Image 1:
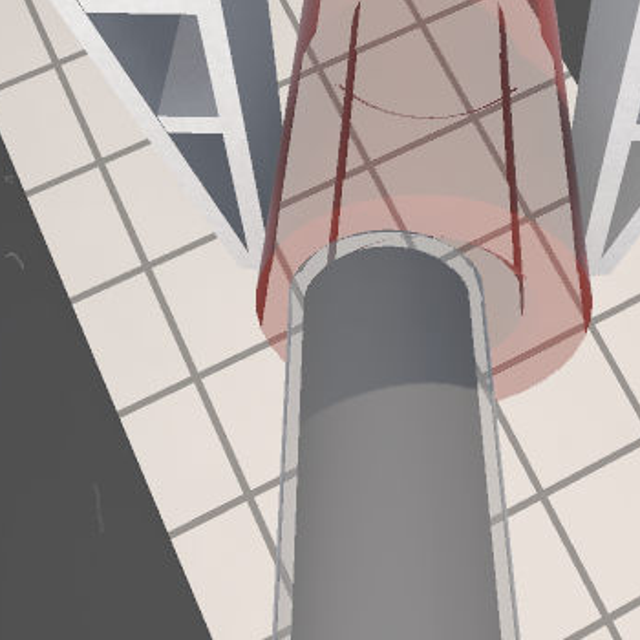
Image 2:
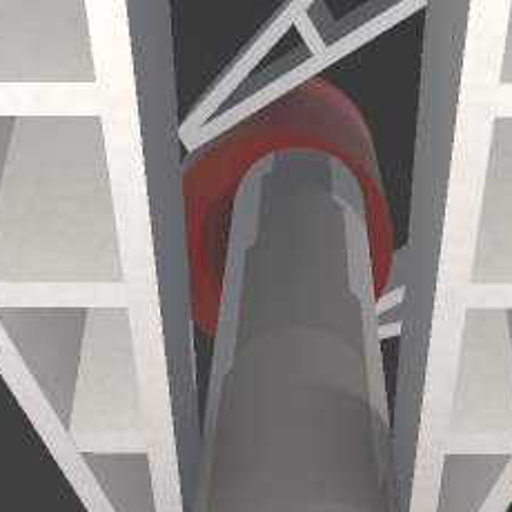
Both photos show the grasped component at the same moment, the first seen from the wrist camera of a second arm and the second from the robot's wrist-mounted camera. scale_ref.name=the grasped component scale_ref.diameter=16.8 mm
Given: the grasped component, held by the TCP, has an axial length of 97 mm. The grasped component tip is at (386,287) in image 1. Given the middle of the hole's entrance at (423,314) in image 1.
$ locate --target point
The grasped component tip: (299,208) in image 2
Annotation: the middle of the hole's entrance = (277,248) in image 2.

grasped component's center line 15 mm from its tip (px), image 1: (390,439)
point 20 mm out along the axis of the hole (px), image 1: (419,512)
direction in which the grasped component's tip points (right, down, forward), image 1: [-0.04, -0.73, 0.68]
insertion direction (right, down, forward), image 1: [0.02, -0.70, 0.71]
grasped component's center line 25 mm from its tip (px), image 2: (298,281)
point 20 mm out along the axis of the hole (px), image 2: (274,296)
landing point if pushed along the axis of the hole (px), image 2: (299,205)
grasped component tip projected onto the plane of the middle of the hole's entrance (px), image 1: (386,274)
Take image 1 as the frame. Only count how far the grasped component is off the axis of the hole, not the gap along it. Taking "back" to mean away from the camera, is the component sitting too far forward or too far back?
too far forward
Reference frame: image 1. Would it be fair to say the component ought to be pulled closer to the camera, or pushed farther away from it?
pushed
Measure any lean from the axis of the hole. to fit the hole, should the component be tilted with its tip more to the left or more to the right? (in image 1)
right
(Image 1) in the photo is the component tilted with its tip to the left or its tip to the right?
left
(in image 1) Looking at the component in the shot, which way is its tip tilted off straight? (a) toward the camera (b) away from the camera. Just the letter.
a
